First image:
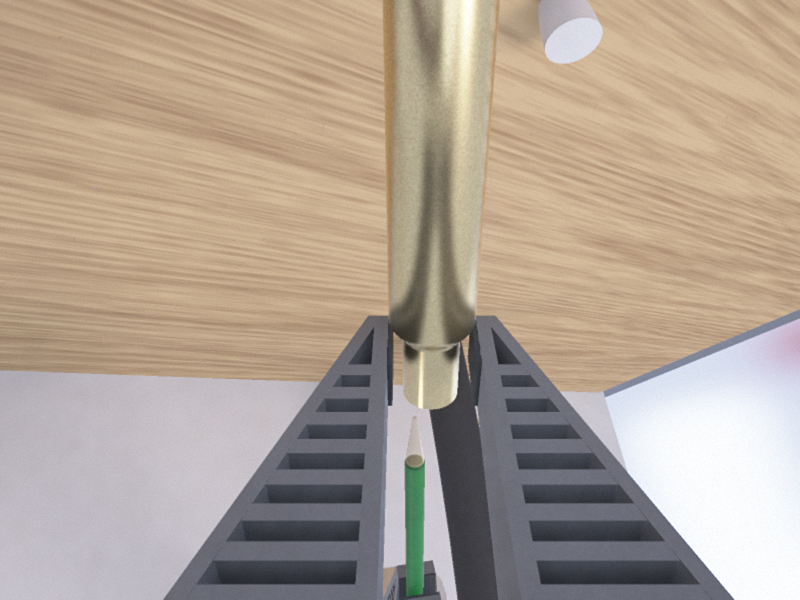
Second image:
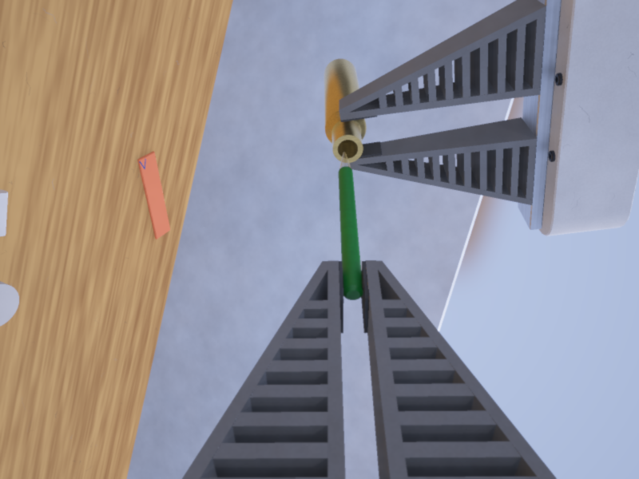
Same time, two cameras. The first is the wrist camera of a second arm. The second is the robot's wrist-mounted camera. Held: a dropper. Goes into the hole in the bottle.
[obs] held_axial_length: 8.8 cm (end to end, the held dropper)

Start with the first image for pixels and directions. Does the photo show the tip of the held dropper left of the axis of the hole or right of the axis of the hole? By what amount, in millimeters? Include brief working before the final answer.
Leading end at (414, 417), hole at (429, 390)
Gap along the axis ≈ 10.8 mm
Pushed straight in, it lands at (415, 386)
Its miss has a component of 14.9 px left
Scale that way ≈ 4.04 px/mm
Offset = 14.9 / 4.04 = 3.7 mm
Final answer: 3.7 mm left
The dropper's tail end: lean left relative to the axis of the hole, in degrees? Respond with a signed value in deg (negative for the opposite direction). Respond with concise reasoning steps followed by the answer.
Leading end at (414, 417)
50 mm back along its center line: (414, 534)
If it were straight, that would be at (413, 536)
The difference has a component of 1.1 px right
At about 3.3 px/mm, that's 1.1 / 3.3 = 0.3 mm
Its tail end leans asin(0.3 / 50) = 0° that way
Final answer: 0
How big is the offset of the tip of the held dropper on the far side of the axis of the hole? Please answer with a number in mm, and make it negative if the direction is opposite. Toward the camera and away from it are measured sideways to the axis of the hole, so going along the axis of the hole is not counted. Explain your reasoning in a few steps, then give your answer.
The first image: leading end at (414, 417), hole at (429, 390)
The second image: leading end at (344, 153), hole at (347, 149)
Let g be the gap along the axis, d the offset away from the first image's camera, and s the offset to the right in the first image
s ≈ -3.7 mm
In the first image it looks 7.1 mm out along the axis: 0.73 g - 0.68 d - 0.01 s = 7.1
In the second image it looks -1.6 mm across the axis (right is positive): -1.0 d + 0.09 s = -1.6
Solving: g = 10.9 mm, d = 1.3 mm
Final answer: 1.3
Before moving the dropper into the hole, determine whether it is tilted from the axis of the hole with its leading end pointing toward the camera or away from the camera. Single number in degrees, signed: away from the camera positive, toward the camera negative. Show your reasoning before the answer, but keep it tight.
Leading end at (414, 417)
50 mm back along its center line: (414, 534)
If it were straight, that would be at (413, 536)
The difference has a component of 1.8 px away from the camera
At about 2.88 px/mm, that's 1.8 / 2.88 = 0.6 mm
Its tail end leans asin(0.6 / 50) = 1° that way, so its leading end points toward the camera
Final answer: -1
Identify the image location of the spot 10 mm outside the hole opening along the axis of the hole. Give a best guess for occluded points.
(429, 419)
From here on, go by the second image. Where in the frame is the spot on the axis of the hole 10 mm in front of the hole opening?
(348, 159)
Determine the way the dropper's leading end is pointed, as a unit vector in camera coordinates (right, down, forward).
[0.00, -0.58, 0.81]
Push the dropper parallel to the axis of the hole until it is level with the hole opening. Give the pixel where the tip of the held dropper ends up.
(343, 142)
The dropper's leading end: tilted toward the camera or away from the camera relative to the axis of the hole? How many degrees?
0°
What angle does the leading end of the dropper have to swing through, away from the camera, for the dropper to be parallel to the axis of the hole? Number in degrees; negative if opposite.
0
